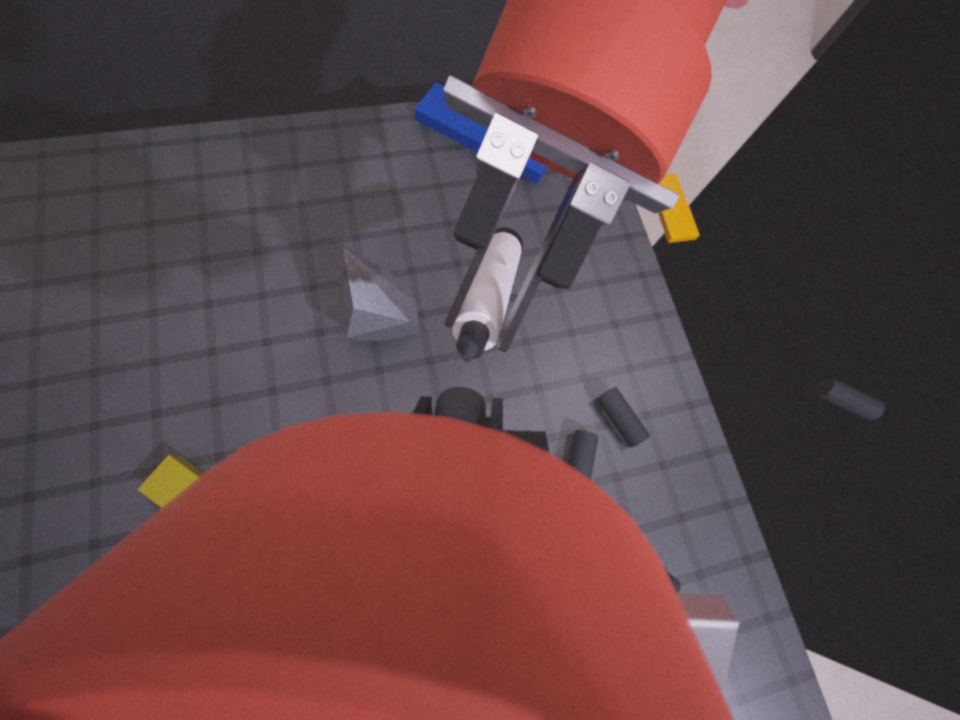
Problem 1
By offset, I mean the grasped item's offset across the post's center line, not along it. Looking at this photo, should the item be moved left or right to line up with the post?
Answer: It should be moved left.
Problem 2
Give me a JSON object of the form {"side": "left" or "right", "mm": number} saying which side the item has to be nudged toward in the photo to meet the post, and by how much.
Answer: {"side": "left", "mm": 4}
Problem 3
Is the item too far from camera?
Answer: No
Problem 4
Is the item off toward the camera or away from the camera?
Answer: toward the camera
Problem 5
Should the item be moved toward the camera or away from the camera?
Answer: away from the camera
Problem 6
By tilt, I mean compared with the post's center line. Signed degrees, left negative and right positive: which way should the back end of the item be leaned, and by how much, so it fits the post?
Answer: -7°
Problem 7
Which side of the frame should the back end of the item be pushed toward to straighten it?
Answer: Left
